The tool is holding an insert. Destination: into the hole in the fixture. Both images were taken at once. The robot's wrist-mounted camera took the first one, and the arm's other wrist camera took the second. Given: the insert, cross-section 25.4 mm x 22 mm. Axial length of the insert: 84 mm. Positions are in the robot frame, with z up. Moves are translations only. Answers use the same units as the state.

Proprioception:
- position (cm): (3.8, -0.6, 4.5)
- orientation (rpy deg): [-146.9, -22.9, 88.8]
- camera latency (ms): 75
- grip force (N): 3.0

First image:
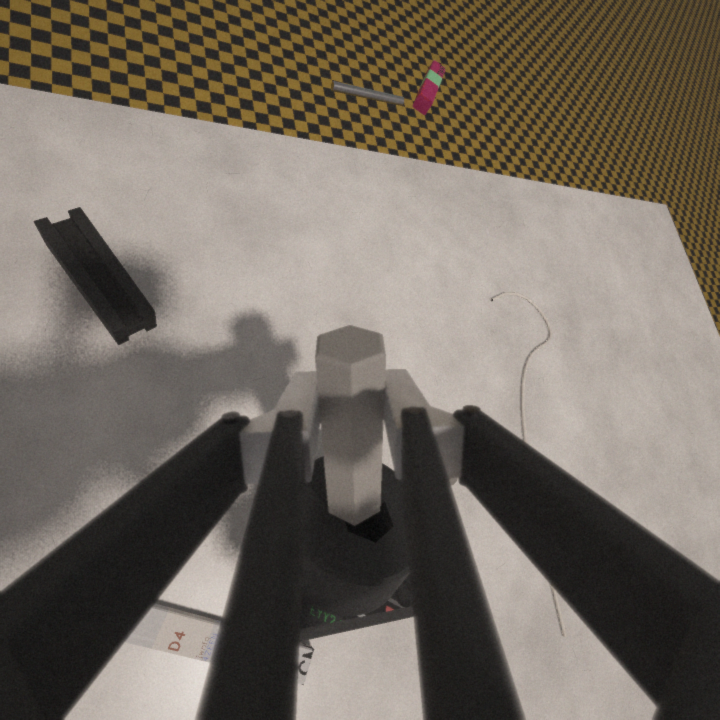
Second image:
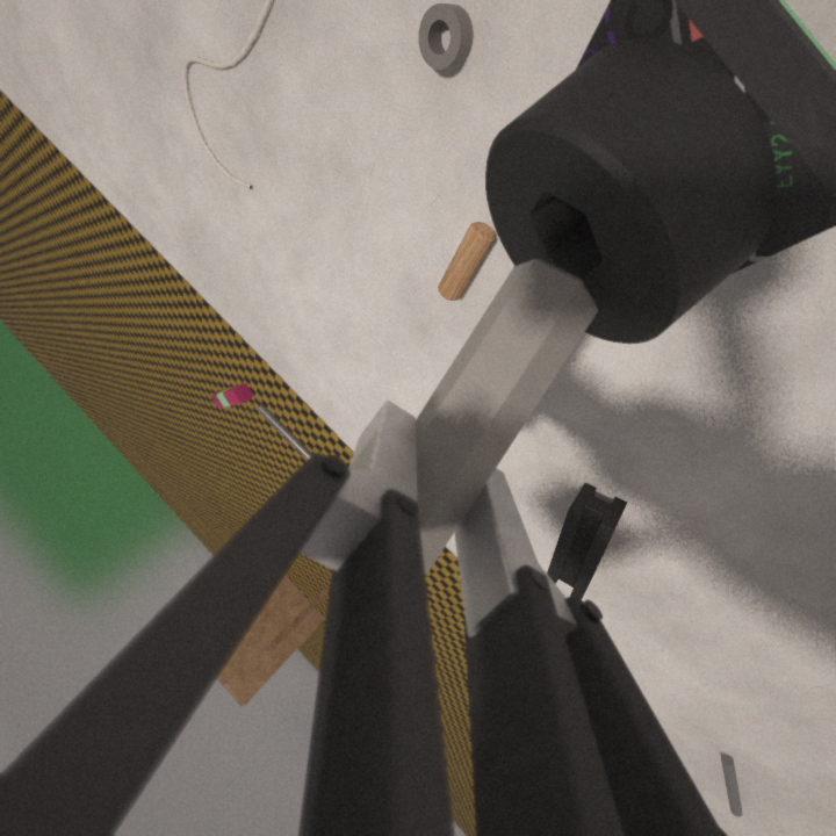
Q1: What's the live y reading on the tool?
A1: -0.6 cm
